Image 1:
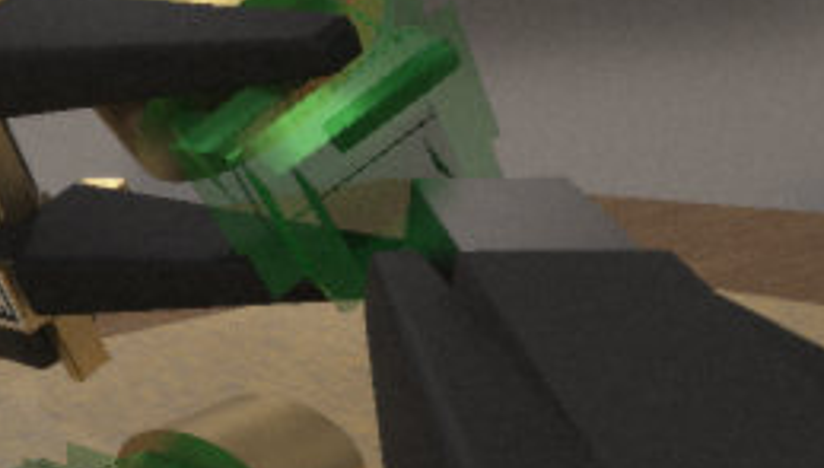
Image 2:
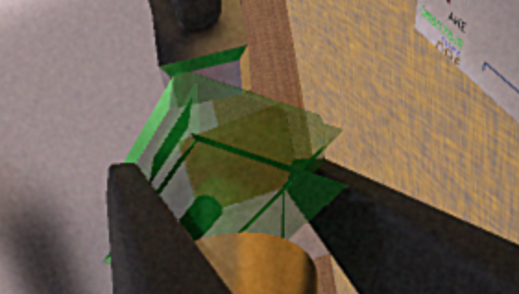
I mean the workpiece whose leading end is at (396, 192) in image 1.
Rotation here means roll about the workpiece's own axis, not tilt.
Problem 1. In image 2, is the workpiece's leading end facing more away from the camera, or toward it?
away

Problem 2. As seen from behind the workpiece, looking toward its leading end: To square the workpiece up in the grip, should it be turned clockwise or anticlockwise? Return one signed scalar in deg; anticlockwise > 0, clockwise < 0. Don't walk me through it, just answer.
13

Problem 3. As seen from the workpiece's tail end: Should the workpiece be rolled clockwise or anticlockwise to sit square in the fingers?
anticlockwise
